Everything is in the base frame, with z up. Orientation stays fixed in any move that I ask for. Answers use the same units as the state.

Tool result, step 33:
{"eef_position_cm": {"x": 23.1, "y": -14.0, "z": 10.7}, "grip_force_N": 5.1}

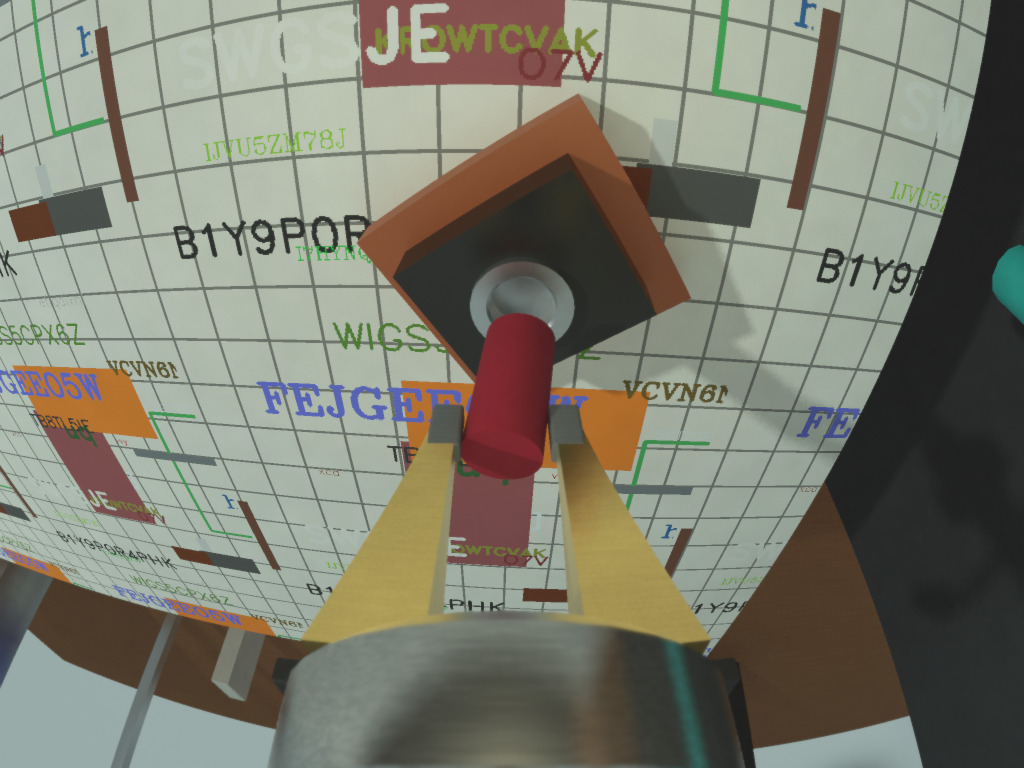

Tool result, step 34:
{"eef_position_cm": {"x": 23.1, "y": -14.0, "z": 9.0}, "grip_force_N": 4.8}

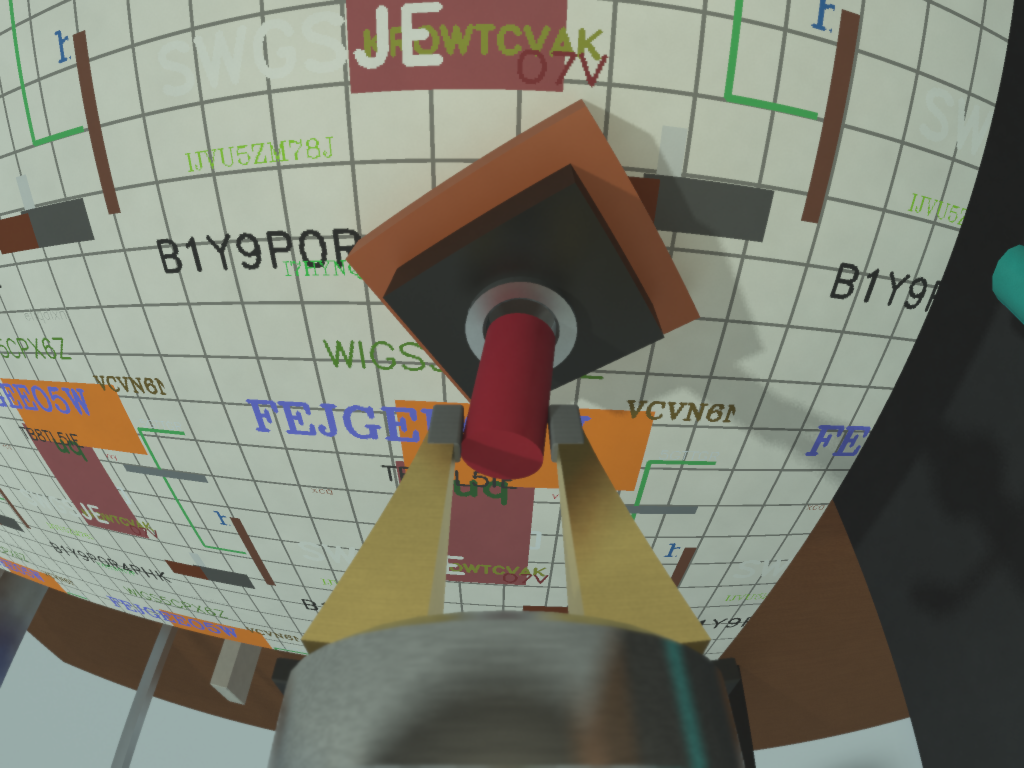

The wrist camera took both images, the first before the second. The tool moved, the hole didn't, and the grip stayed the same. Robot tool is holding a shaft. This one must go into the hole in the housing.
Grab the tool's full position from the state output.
{"x": 23.1, "y": -14.0, "z": 9.0}

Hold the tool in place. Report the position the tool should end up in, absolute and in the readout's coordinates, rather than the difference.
{"x": 23.1, "y": -14.0, "z": 9.0}
